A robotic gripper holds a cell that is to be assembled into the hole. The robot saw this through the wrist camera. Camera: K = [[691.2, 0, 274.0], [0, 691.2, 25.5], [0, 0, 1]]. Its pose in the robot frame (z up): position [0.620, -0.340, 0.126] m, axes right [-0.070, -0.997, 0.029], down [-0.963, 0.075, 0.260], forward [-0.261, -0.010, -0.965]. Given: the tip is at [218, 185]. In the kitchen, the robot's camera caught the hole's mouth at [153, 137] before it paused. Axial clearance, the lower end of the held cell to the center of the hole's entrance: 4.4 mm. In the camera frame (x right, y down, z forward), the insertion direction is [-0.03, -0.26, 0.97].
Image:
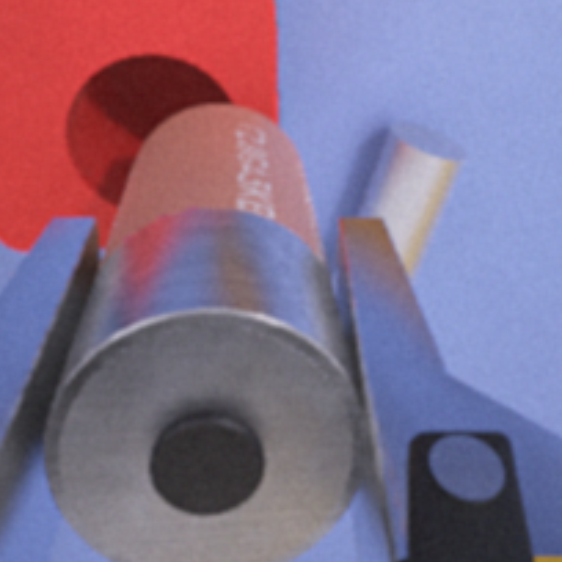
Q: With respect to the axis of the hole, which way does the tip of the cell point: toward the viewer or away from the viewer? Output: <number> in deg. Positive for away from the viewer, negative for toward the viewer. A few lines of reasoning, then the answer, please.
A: If it were straight, the cell would be seen about 28° from end-on
It's seen about 25° from end-on
Its rear end leans 28 - 25 = 3° toward the viewer, so its tip points away from the viewer
=> 3
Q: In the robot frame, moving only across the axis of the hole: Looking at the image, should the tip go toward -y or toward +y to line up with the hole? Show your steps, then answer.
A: Move to the right ≈ -11.2 mm, along [-0.29, -0.96, 0.00]
Move away from the viewer ≈ -3.7 mm, along [-0.96, 0.29, 0.00]
y: -11.2 × -0.96 + -3.7 × 0.29 = 9.7 mm
=> +y
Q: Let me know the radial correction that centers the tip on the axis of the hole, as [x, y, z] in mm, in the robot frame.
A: [6.7, 9.6, 0.0]
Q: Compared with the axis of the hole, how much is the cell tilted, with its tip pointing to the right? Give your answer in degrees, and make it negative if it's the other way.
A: -1
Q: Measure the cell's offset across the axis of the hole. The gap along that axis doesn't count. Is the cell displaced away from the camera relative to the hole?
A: Yes
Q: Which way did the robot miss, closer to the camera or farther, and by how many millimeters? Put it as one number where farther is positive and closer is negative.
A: +3.7 mm
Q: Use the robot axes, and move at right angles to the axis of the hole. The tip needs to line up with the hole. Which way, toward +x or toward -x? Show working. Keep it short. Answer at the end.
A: Move to the right ≈ -11.2 mm, along [-0.29, -0.96, 0.00]
Move away from the viewer ≈ -3.7 mm, along [-0.96, 0.29, 0.00]
x: -11.2 × -0.29 + -3.7 × -0.96 = 6.8 mm
=> +x
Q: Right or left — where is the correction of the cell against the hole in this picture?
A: Left
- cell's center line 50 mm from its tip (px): [207, 457]
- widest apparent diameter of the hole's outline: 176 px
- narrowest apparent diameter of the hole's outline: 160 px
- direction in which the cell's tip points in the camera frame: [-0.06, -0.21, 0.98]
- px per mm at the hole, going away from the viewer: 6.0
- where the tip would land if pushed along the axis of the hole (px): [220, 172]
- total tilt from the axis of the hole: 4°
